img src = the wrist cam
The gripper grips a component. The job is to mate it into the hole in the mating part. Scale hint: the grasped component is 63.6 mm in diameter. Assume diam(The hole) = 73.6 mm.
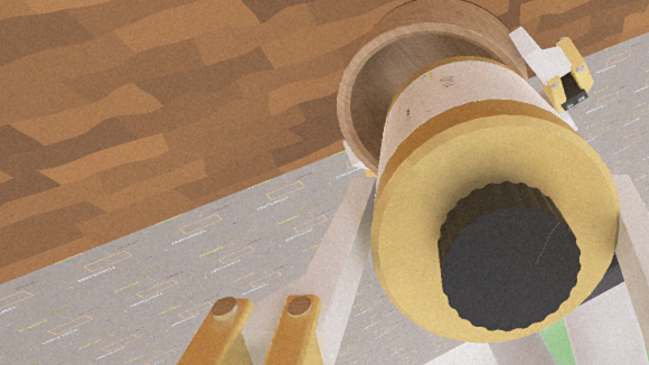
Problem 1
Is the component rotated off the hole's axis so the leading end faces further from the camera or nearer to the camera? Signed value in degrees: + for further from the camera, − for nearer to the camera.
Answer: 13
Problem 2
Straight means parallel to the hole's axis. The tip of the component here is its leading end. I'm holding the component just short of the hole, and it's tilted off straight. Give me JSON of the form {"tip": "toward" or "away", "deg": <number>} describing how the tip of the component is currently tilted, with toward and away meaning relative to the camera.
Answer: {"tip": "away", "deg": 13}
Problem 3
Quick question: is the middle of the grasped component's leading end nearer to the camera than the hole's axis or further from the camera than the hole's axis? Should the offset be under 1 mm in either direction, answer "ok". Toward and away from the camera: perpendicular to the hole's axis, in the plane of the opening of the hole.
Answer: Nearer
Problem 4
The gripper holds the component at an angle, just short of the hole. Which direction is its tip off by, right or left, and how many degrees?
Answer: Left, 8 degrees
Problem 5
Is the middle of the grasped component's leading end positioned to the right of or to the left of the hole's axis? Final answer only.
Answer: Right
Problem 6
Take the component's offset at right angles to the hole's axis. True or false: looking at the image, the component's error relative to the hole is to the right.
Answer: True
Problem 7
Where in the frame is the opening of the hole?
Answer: (434, 116)
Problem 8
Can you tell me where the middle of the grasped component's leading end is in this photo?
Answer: (464, 132)
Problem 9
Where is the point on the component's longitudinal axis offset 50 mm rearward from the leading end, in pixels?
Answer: (484, 190)
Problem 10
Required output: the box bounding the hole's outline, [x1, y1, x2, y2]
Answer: [349, 35, 520, 185]
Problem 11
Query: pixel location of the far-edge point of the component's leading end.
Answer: (456, 200)
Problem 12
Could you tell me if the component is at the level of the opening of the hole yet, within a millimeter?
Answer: No
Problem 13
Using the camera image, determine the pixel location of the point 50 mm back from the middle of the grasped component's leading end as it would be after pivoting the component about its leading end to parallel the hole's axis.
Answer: (457, 219)
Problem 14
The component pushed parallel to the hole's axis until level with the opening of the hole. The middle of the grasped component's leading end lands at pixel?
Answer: (466, 114)
